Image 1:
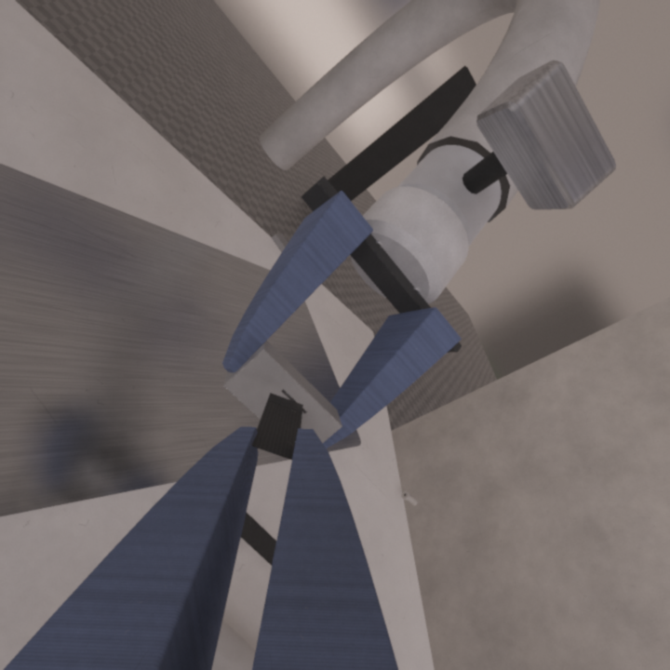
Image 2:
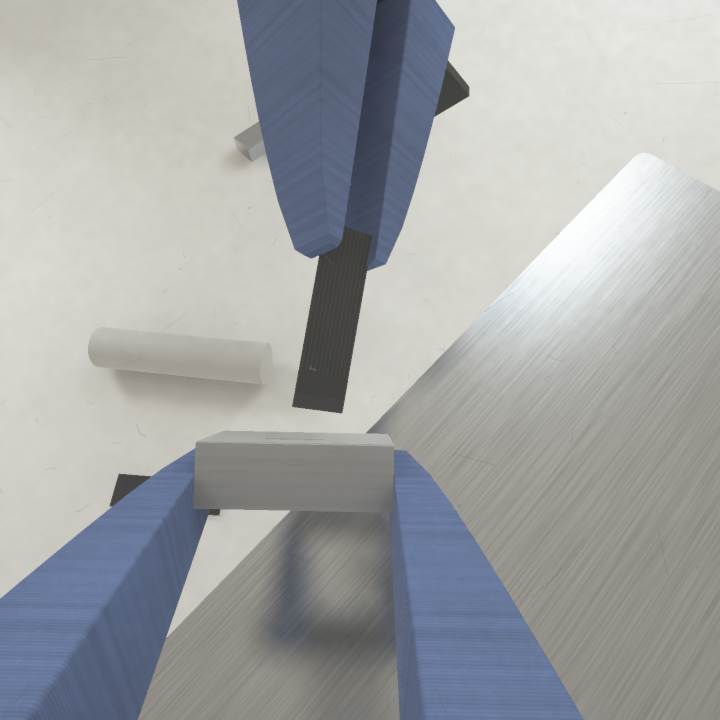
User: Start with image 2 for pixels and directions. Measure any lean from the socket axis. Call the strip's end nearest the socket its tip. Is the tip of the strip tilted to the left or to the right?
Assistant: The tip is tilted to the left.

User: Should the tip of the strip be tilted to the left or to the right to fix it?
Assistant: The tip should be tilted to the right.

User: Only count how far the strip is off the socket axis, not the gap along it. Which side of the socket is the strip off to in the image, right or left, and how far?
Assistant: Right, 6.2 mm

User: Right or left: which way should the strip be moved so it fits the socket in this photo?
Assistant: left

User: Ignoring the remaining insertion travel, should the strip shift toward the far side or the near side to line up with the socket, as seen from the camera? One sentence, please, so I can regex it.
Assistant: It should shift toward the far side.
